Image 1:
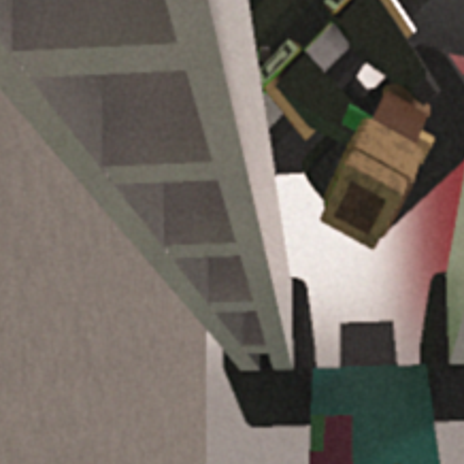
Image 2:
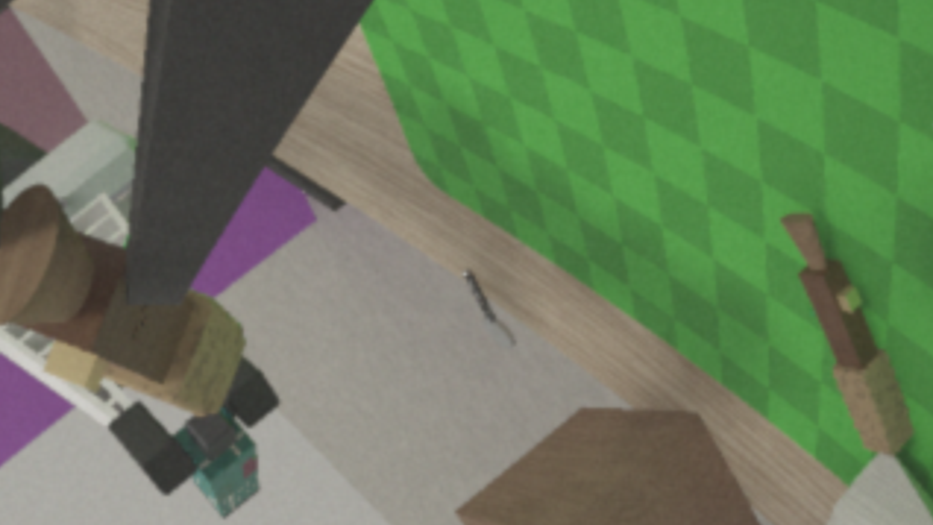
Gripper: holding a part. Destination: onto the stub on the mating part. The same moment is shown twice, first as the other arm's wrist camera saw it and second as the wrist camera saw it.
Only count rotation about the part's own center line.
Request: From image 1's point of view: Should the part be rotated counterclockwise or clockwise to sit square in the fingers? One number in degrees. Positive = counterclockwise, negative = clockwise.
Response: -22.6
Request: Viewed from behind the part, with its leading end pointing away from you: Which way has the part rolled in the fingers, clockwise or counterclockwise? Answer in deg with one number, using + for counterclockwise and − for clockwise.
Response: -22.6
